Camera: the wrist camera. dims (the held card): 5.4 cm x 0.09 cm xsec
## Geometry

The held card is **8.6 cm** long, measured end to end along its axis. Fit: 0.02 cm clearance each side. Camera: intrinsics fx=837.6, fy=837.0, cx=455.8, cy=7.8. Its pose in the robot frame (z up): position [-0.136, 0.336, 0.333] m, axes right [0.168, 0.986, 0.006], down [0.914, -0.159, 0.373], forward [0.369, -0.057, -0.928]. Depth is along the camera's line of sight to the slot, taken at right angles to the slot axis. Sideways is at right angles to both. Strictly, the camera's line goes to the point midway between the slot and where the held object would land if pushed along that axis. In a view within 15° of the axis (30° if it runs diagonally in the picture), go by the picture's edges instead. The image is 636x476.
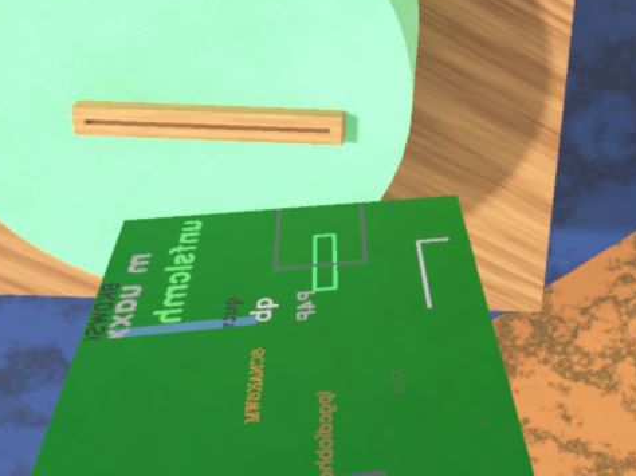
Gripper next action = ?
Tilt the held card's tail end 7 degrees left and 5 degrees away from the camera, pivoting on its tip. Shift the held card 21.1 mm left and 22.9 mm away from the camera. Then guide it straight in.

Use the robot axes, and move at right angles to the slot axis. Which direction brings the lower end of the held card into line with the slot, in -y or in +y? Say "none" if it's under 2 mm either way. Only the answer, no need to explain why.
-y

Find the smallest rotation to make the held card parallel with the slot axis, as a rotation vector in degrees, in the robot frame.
[8, 0, 0]

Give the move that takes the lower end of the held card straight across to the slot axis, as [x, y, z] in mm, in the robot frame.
[7.2, -30.3, 0.0]
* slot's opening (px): (207, 127)
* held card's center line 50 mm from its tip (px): (284, 467)
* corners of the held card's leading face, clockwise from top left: (133, 218), (449, 194), (449, 199), (134, 223)
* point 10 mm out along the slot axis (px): (195, 151)
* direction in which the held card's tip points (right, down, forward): [-0.15, -0.35, 0.92]
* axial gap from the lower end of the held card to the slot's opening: 47.9 mm
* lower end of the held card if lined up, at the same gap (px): (132, 269)
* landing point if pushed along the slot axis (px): (333, 78)
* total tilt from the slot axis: 8 degrees
